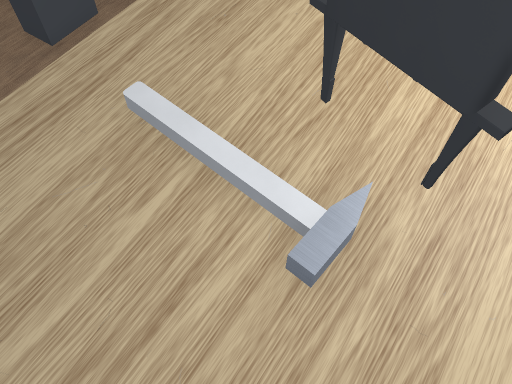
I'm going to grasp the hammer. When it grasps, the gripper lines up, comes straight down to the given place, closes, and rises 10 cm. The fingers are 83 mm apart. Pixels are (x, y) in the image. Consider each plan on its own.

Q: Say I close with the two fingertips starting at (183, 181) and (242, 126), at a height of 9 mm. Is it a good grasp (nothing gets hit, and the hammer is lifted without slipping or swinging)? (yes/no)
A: no

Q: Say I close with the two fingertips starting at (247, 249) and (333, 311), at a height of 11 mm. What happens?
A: The fingers miss it, and close on air.

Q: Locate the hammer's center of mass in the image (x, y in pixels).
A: (312, 224)

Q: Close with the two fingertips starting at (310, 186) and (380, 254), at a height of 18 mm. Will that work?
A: Yes.
